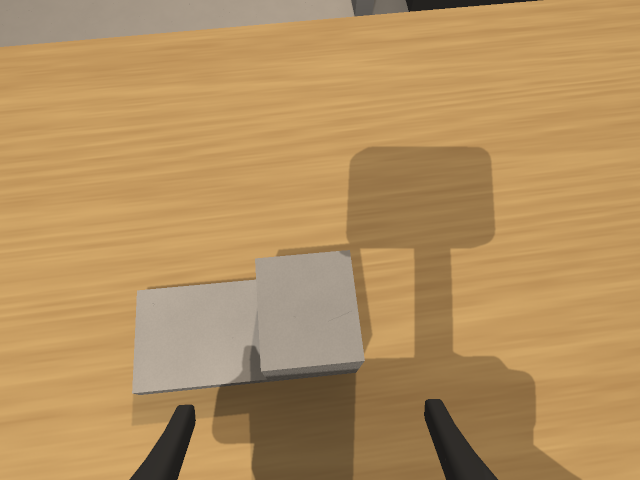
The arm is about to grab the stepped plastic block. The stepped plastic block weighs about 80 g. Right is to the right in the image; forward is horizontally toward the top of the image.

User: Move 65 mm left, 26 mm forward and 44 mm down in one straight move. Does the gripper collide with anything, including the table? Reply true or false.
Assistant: true
